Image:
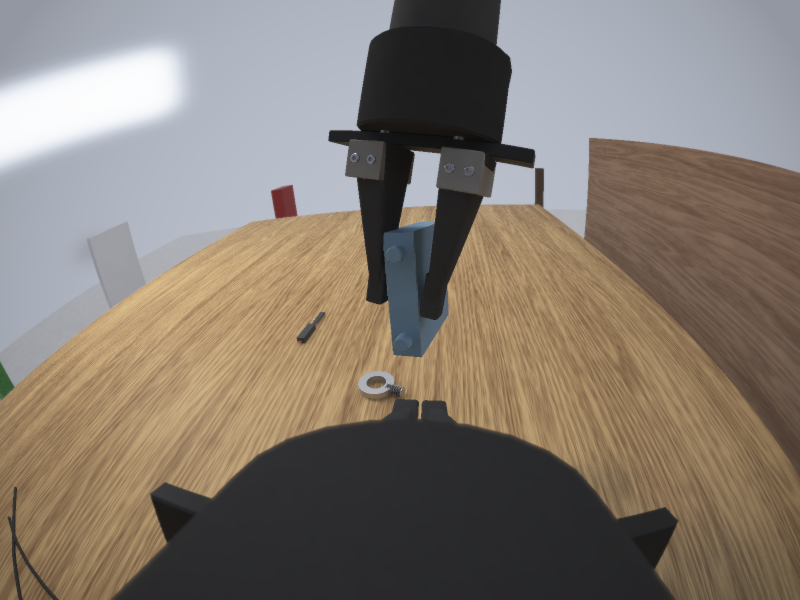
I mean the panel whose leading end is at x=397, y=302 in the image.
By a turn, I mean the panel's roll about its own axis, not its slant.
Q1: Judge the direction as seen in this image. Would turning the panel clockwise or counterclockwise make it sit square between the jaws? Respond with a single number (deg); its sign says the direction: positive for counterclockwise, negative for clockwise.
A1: -12
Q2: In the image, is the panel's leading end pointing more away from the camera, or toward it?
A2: Toward
